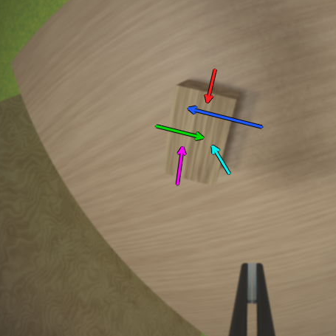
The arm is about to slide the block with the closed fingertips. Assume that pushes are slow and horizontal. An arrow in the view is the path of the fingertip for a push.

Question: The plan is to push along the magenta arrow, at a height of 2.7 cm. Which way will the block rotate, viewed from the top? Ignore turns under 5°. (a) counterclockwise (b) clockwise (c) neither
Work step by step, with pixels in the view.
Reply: The push goes from [177, 184] to [182, 147].
In the view, it goes mostly up.
The center of mass is at [200, 131].
The push's line passes left of the center of mass.
Pushing up, left of the center of mass, turns it clockwise.
Answer: b
